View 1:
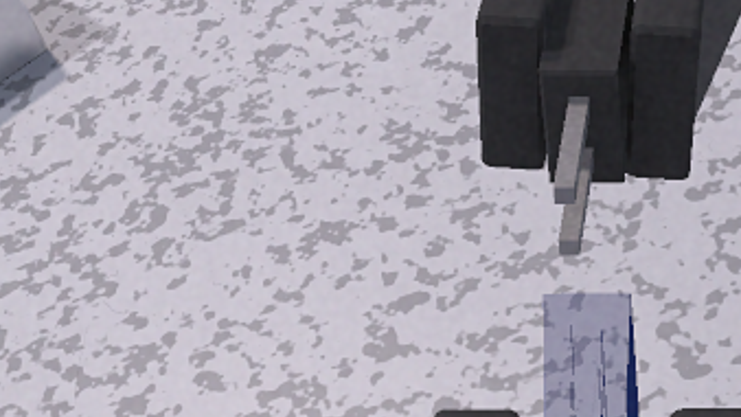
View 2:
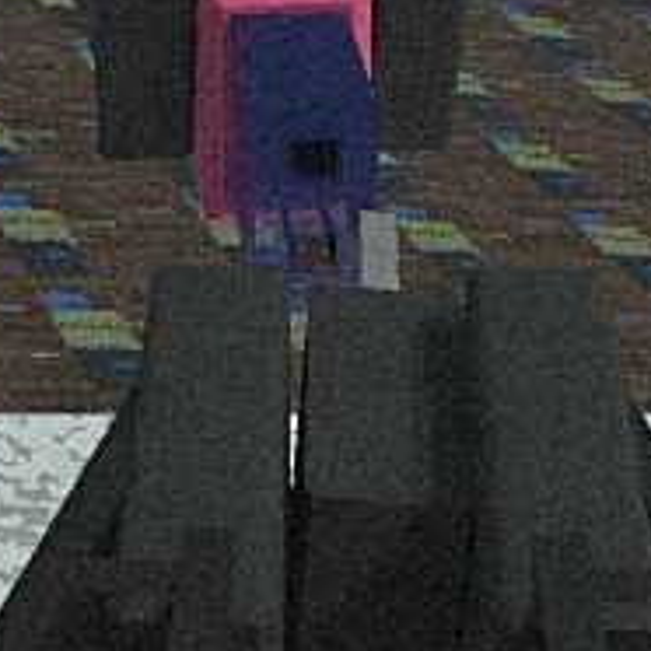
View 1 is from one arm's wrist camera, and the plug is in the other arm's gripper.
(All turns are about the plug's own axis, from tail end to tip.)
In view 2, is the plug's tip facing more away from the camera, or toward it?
away
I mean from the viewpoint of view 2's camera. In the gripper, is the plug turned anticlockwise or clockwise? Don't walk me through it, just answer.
clockwise
